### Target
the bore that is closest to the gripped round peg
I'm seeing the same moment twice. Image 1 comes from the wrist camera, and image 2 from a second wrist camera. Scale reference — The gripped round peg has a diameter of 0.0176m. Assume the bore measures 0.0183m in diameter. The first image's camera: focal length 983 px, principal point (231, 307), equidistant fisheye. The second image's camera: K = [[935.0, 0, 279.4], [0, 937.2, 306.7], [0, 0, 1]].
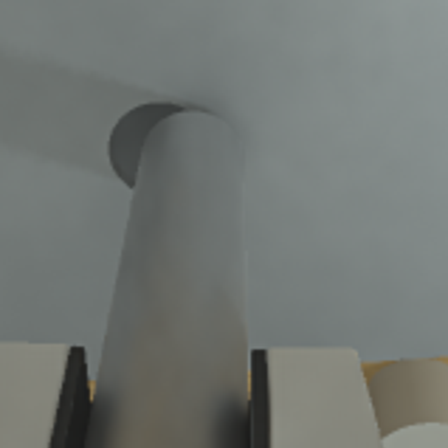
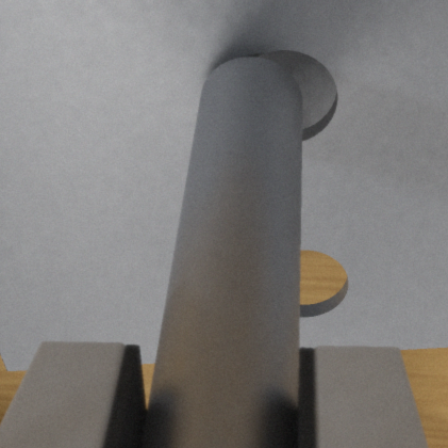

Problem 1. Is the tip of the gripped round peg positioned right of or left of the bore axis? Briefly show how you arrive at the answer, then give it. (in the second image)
Leading end at (251, 103), bore at (285, 98)
Gap along the axis ≈ 2.4 mm
Pushed straight in, it lands at (252, 96)
Its miss has a component of 32.9 px left
Scale that way ≈ 5.77 px/mm
Offset = 32.9 / 5.77 = 5.7 mm
Final answer: Left
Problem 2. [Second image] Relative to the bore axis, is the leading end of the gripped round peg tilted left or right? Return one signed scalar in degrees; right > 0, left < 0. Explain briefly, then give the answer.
Leading end at (251, 103)
50 mm back along its center line: (233, 301)
If it were straight, that would be at (237, 301)
The difference has a component of 4.0 px left
At about 7.58 px/mm, that's 4.0 / 7.58 = 0.5 mm
Its rear end leans asin(0.5 / 50) = 1° that way, so its leading end points right
Final answer: +1
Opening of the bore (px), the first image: (160, 151)
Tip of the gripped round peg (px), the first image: (192, 158)
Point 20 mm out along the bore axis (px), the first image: (150, 202)
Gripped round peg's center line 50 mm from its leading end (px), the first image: (178, 319)
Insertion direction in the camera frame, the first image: [0.01, -0.54, 0.84]
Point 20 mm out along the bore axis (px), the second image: (283, 164)
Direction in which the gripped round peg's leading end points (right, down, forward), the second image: [0.03, -0.68, 0.73]
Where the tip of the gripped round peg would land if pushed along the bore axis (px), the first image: (193, 153)
